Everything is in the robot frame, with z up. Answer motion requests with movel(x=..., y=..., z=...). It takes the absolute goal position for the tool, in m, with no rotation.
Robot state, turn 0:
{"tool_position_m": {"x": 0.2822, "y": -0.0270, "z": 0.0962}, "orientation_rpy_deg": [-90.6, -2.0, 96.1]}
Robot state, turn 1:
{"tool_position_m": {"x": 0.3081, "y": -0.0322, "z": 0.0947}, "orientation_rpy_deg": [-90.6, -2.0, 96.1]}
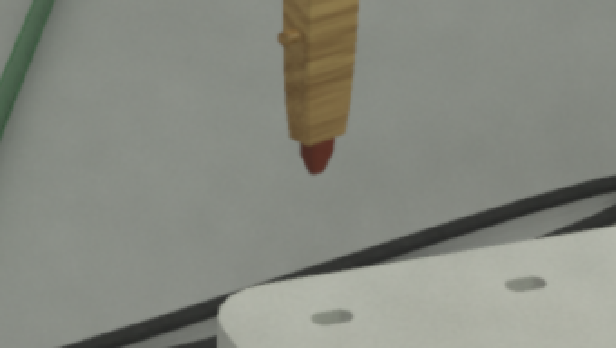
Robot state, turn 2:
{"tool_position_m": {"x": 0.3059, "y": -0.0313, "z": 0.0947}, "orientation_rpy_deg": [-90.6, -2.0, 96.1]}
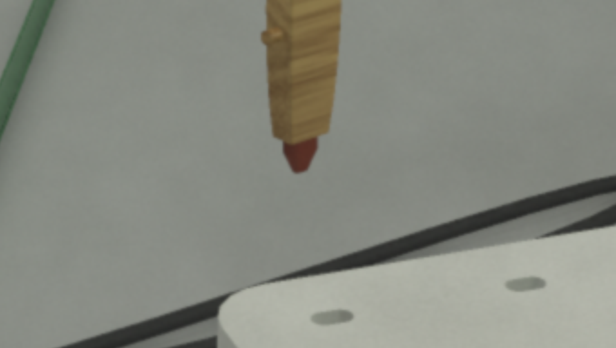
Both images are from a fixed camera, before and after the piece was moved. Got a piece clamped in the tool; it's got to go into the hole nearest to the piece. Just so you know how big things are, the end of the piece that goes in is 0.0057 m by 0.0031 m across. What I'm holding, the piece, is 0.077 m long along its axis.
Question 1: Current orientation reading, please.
[-90.6, -2.0, 96.1]

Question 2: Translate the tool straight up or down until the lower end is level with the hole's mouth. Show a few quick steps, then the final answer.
Now at {"x": 0.3059, "y": -0.0313, "z": 0.0947}
Move by {"x": 0.0000, "y": 0.0000, "z": -0.0204}
x: 0.3059 + 0.0000 = 0.3059
y: -0.0313 + 0.0000 = -0.0313
z: 0.0947 - 0.0204 = 0.0743
So: movel(x=0.3059, y=-0.0313, z=0.0743)
